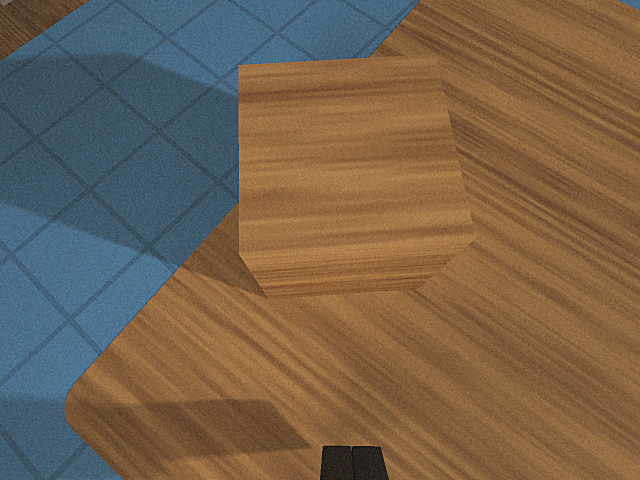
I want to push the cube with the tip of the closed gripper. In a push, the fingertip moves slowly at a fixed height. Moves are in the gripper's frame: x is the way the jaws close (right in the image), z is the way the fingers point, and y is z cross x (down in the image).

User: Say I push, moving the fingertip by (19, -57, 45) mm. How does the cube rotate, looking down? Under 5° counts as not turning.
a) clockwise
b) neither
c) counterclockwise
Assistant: c

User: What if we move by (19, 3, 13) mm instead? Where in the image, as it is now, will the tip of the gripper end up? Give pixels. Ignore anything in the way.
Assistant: (403, 434)

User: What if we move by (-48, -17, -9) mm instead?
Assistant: (176, 437)

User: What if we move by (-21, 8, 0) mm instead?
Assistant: (282, 479)
